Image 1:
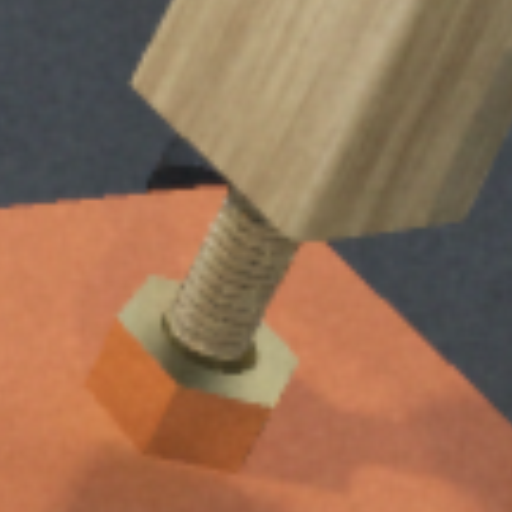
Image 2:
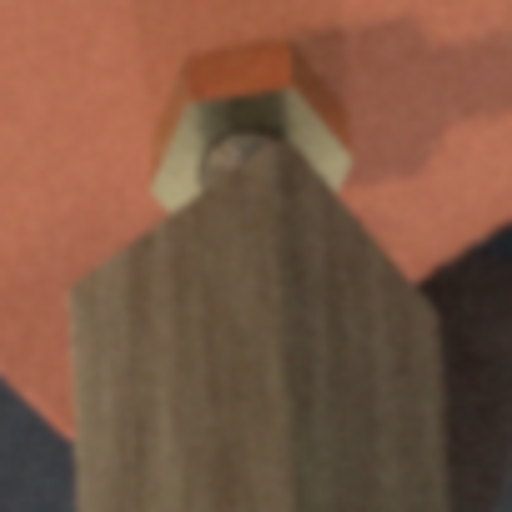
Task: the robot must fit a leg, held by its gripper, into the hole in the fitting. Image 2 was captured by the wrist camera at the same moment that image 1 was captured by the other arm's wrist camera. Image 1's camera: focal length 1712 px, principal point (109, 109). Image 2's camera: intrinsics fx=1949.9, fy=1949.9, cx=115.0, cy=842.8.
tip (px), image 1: (206, 332)
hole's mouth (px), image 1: (209, 338)
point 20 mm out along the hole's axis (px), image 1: (300, 159)
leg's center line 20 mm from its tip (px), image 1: (297, 153)
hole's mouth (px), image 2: (251, 175)
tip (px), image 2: (247, 171)
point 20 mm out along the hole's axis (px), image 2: (258, 310)
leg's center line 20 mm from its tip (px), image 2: (254, 306)
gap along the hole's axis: 0.2 mm
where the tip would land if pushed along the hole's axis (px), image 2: (247, 170)
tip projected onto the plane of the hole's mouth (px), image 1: (205, 333)
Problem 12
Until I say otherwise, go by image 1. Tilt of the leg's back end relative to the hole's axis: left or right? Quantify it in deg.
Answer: 0°
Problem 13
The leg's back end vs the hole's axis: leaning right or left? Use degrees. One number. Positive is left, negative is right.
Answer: 0
